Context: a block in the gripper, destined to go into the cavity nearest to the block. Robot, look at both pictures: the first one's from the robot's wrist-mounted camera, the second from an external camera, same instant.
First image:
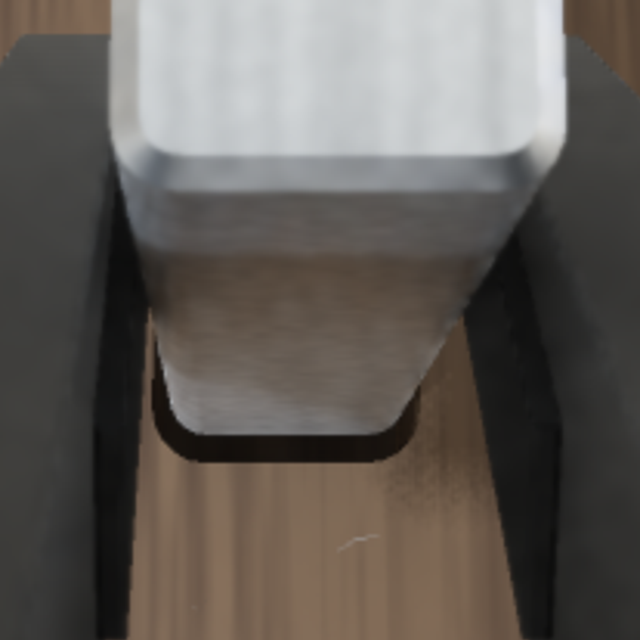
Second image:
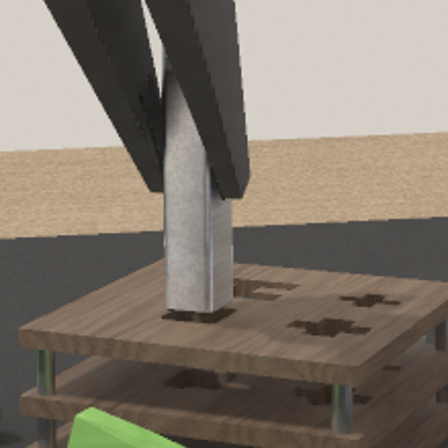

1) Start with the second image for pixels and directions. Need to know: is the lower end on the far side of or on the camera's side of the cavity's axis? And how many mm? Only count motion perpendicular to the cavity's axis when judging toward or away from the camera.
0 mm
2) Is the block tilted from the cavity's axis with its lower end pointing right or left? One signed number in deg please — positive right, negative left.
0
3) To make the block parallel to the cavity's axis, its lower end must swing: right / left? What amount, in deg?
0 deg
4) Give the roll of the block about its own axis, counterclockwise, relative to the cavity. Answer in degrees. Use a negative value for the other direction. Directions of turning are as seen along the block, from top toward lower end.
0
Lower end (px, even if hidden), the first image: (286, 270)
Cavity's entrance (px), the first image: (285, 279)
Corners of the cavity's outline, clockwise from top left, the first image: (154, 103), (414, 103), (421, 463), (151, 463)
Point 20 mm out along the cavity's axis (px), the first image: (293, 221)
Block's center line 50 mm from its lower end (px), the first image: (310, 81)
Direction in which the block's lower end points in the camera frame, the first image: [-0.01, 0.28, 0.96]
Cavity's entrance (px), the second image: (199, 313)
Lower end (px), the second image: (199, 306)
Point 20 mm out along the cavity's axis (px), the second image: (198, 241)
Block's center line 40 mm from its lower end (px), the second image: (197, 161)
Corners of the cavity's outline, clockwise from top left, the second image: (156, 318), (185, 303), (240, 309), (213, 324)
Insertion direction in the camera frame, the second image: [0.02, 1.00, 0.05]
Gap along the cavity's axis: 2 mm
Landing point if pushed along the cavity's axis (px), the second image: (199, 313)
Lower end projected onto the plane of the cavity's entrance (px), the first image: (285, 275)
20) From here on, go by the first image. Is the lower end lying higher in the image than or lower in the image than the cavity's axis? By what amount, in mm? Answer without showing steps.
0 mm
